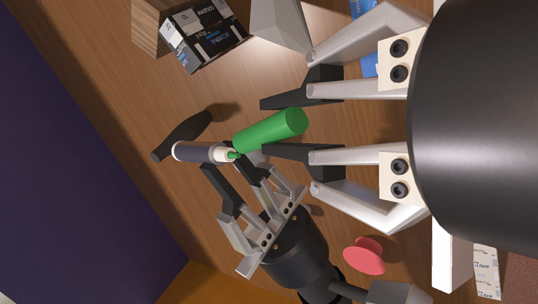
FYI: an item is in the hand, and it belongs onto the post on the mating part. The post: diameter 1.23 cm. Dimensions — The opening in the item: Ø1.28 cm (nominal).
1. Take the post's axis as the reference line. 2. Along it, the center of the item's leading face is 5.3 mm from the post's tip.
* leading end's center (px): (242, 142)
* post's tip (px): (238, 155)
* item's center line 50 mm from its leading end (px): (288, 123)
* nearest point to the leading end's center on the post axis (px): (243, 155)
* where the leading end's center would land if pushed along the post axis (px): (238, 142)
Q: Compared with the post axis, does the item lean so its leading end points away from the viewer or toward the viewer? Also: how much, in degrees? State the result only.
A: away, 4°
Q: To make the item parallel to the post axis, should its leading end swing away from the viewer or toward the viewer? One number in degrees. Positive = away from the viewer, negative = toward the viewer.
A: -4
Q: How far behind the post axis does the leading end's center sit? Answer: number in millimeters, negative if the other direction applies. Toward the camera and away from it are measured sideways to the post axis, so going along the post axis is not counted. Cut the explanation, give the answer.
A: -1
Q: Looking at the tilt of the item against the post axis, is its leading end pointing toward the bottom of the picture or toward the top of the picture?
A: down
